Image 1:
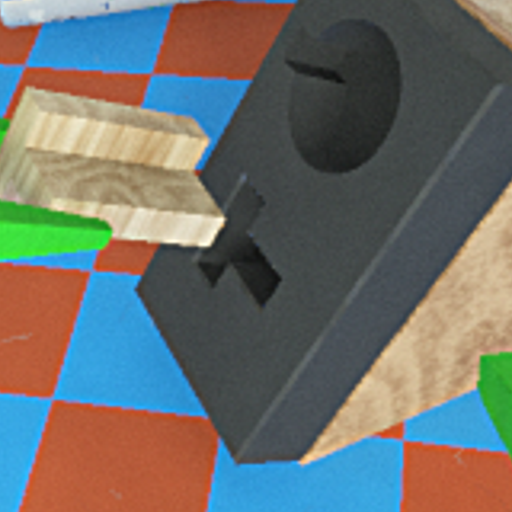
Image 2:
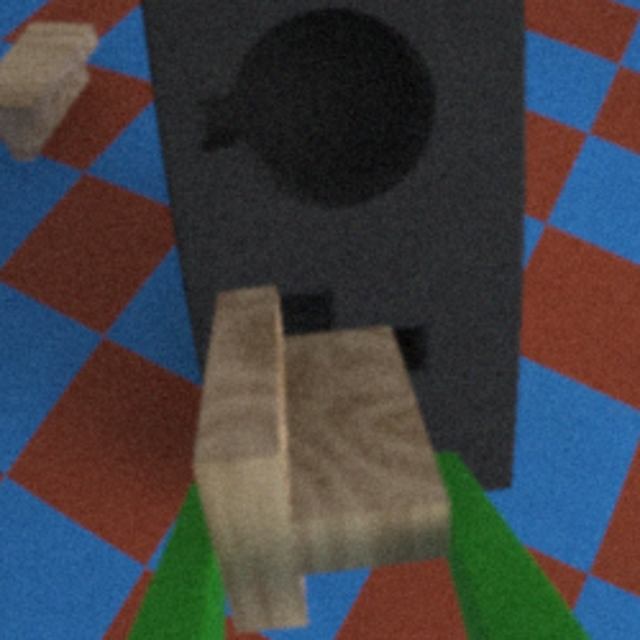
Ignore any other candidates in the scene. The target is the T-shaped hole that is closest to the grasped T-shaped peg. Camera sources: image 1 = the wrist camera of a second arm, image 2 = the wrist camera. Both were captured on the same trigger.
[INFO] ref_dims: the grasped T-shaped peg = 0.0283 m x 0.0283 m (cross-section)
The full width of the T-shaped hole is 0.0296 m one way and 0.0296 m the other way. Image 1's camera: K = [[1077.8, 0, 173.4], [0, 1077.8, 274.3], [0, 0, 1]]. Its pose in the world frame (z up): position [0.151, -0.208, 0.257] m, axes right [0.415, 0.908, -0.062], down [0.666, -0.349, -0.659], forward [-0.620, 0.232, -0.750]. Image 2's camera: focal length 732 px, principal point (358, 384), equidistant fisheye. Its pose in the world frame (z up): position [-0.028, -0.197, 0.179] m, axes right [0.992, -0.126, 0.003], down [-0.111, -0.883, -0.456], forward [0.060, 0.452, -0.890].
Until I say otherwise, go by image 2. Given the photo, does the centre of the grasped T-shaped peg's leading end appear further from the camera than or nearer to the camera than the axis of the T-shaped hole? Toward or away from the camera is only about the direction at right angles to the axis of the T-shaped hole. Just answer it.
Nearer
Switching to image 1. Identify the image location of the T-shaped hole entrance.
(242, 256)
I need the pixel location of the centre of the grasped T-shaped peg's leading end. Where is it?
(192, 196)
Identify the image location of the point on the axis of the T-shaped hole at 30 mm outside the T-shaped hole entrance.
(149, 248)
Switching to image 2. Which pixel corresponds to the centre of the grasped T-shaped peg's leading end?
(311, 357)
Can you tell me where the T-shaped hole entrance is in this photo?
(352, 358)
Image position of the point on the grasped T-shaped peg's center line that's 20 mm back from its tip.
(318, 420)
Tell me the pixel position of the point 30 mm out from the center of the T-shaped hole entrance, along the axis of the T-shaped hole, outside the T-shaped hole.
(370, 442)
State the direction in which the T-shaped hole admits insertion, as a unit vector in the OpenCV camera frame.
[-0.11, -0.50, 0.86]
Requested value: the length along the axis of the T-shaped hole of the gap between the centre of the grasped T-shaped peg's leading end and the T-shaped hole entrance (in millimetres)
18
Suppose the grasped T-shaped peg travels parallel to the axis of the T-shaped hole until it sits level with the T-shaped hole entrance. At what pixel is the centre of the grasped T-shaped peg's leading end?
(306, 313)
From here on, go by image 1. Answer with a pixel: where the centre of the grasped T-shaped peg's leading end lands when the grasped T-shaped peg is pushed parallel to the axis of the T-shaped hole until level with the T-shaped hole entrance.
(247, 203)
